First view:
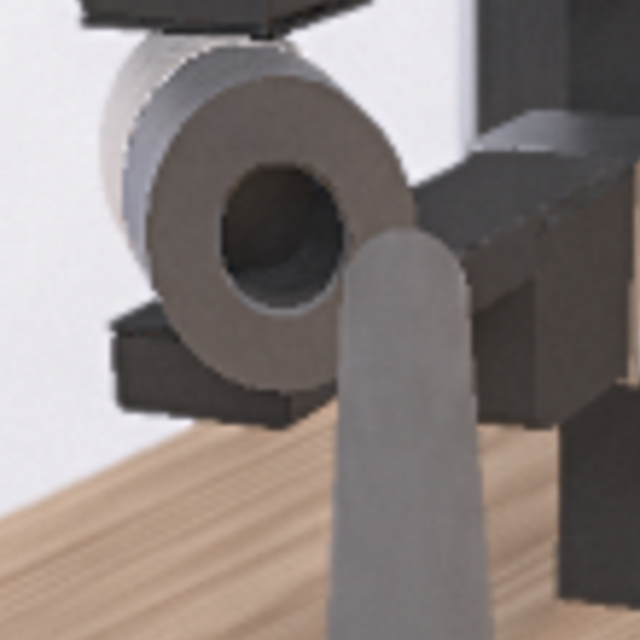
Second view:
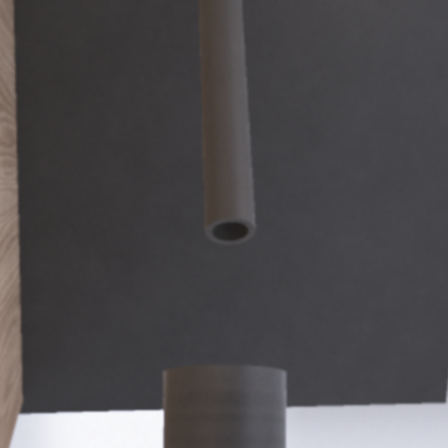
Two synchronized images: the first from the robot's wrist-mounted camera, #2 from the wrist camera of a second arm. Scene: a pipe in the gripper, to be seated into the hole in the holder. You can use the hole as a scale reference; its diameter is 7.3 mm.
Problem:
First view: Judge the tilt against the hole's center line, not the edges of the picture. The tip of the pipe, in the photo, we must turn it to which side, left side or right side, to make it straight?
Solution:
left
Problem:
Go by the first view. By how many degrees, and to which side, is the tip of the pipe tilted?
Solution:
12° to the right
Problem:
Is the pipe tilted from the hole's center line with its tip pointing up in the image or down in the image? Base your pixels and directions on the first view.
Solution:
Up
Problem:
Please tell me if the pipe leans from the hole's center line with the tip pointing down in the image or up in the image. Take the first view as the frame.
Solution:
Up
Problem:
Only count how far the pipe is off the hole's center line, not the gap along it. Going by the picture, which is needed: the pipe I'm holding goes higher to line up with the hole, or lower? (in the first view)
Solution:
lower
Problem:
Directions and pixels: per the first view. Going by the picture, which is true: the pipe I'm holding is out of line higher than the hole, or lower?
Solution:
higher
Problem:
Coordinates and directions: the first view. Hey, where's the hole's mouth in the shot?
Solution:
(283, 239)
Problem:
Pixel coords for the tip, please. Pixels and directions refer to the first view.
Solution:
(405, 300)
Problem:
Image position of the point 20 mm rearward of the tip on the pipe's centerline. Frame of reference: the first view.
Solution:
(406, 426)
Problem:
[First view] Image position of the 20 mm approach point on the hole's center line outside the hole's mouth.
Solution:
(349, 325)
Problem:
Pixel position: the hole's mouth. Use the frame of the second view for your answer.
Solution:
(224, 373)
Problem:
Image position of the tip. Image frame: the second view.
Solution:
(230, 231)
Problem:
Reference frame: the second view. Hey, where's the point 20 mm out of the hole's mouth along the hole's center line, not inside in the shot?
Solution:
(225, 227)
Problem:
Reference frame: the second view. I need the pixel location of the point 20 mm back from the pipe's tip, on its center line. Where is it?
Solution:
(225, 110)
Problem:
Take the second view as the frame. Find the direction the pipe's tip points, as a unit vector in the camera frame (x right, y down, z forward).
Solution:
[0.03, 0.92, -0.39]
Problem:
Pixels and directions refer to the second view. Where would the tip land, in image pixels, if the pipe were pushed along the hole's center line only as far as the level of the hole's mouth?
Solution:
(229, 369)
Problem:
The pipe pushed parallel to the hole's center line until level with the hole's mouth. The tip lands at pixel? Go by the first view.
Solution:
(339, 224)
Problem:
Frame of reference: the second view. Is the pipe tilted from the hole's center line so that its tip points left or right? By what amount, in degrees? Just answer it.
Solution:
2° right
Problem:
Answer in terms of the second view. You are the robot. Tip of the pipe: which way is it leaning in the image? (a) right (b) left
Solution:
a
